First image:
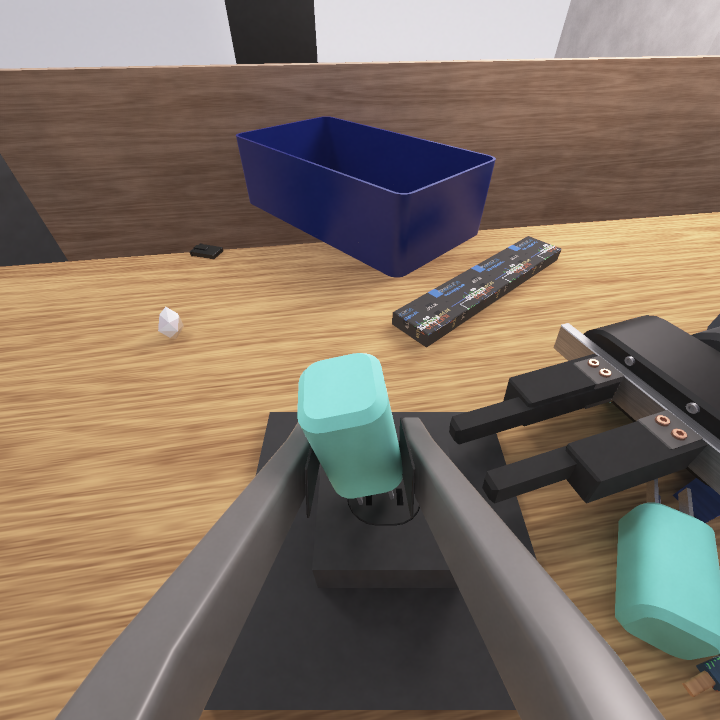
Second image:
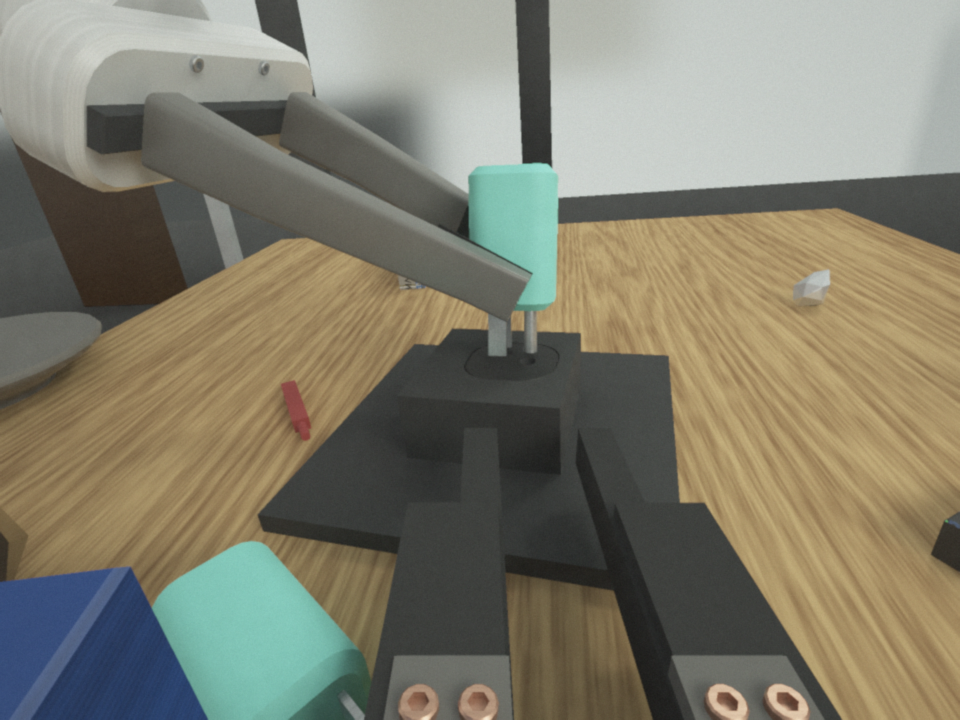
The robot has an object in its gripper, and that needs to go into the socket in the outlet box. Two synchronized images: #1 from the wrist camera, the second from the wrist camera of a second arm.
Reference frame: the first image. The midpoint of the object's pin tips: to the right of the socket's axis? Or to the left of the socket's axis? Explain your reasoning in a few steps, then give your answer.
Tip at [374, 483], socket at [383, 485]
Gap along the axis ≈ 1.4 mm
Pushed straight in, it lands at [374, 484]
Its miss has a component of 9.4 px to the left
Scale that way ≈ 2.37 px/mm
Offset = 9.4 / 2.37 = 4.0 mm
Answer: Left
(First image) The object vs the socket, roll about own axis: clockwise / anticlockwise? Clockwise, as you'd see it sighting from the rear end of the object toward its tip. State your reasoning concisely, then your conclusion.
Across its tip, its midline runs from [357, 486] to [390, 480]
Matched to the socket, that would run from [357, 484] to [391, 481]
So it's rolled about 6° anticlockwise
Answer: Anticlockwise
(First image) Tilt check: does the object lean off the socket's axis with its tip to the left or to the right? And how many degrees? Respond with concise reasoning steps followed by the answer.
Tip at [374, 483]
50 mm back along its center line: [348, 411]
If it were straight, that would be at [378, 410]
The difference has a component of 30.0 px to the left
At about 3.09 px/mm, that's 30.0 / 3.09 = 9.7 mm
Its rear end leans asin(9.7 / 50) = 11° that way, so its tip points to the right
Answer: Right, 11 deg
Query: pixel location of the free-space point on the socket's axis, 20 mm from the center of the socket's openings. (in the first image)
[386, 460]
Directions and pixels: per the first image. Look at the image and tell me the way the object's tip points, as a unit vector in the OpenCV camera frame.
[0.20, 0.70, 0.69]
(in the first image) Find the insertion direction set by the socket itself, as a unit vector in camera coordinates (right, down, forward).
[0.00, 0.71, 0.70]
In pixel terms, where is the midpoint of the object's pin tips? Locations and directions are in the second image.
[514, 352]
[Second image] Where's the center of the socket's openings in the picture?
[511, 360]
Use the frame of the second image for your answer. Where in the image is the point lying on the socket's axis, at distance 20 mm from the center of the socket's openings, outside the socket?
[508, 308]
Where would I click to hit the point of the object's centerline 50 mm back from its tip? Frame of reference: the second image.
[514, 210]
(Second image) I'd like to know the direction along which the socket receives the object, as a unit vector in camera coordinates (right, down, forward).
[0.08, 0.90, 0.43]
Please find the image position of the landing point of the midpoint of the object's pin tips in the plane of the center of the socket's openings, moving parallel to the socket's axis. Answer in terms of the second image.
[514, 355]
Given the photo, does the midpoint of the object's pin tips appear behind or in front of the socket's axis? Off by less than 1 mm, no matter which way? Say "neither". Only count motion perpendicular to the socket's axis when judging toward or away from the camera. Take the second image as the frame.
Behind
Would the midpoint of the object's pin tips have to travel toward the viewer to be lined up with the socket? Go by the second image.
Yes
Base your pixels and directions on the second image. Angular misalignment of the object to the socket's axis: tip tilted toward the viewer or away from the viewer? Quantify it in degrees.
Toward, 11 deg
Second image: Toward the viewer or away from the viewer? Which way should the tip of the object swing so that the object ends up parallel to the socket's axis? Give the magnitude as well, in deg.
Away, 11 deg
